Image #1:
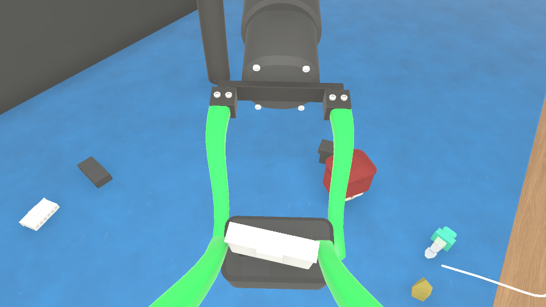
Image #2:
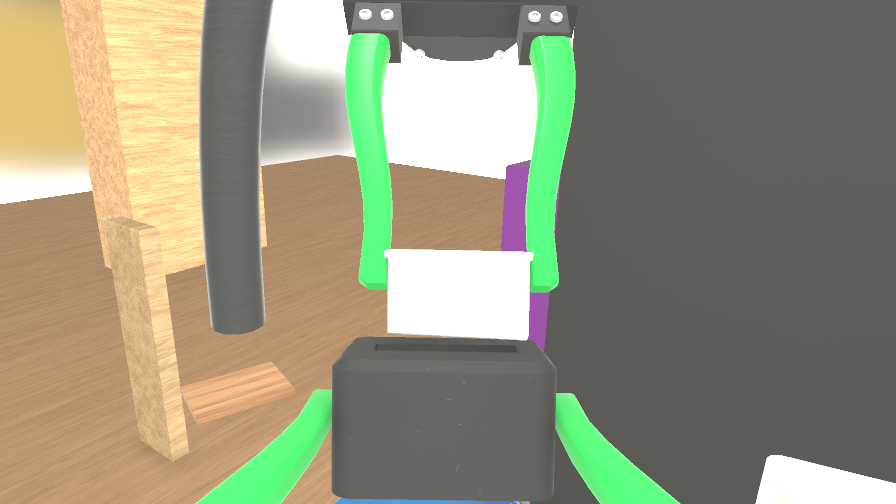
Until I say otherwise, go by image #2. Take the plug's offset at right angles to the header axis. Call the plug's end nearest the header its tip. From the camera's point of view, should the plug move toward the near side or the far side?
Toward the near side.
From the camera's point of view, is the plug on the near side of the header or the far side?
The far side.
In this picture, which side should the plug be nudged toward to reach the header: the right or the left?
It should be nudged toward the left.
